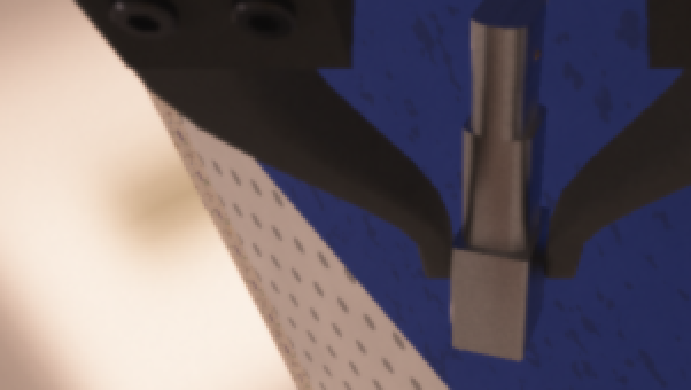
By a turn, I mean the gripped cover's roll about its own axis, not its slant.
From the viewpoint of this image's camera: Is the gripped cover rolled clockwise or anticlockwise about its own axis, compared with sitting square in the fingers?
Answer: clockwise
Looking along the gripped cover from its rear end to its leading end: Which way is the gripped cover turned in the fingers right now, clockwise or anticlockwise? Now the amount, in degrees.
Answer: 15 degrees clockwise
